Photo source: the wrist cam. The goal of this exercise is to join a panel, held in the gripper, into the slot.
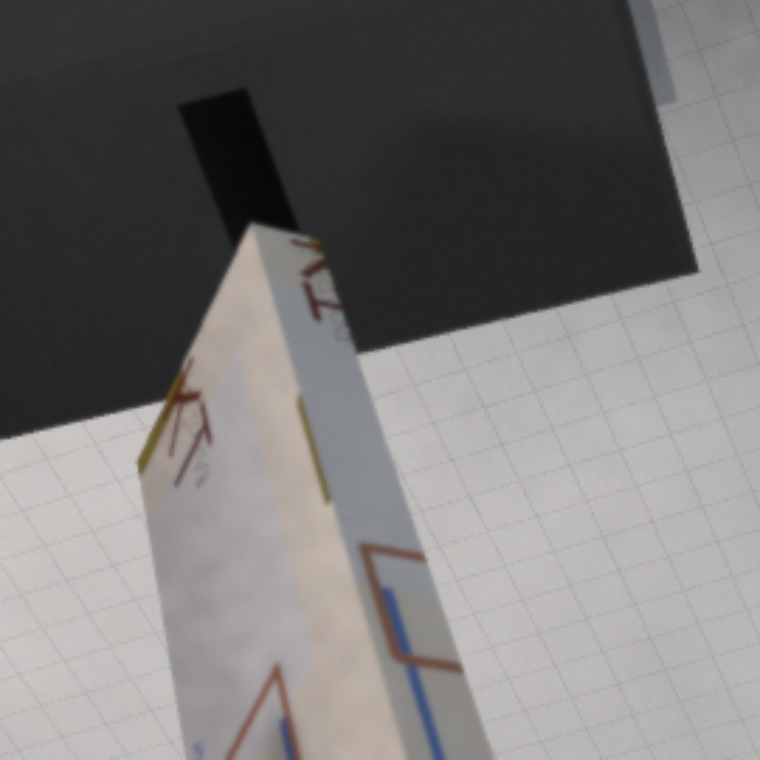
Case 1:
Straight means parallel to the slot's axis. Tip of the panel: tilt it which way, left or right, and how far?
10° to the right

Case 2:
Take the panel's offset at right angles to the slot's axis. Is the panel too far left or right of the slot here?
left

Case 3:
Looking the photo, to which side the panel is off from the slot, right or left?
Left

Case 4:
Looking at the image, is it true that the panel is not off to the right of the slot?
Yes

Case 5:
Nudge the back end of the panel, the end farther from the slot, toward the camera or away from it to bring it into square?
Away from it

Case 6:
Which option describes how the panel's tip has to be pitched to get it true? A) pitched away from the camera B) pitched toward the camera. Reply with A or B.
B

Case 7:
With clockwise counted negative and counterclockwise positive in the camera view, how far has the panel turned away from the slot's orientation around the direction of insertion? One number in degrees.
-41°

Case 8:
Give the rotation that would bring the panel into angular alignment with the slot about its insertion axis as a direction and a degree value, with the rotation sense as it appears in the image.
anticlockwise 41 deg

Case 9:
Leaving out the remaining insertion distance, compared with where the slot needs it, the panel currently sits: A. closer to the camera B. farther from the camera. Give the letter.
A

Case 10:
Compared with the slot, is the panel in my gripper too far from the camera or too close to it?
It's too close to the camera.

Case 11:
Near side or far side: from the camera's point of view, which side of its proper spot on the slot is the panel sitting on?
Near side
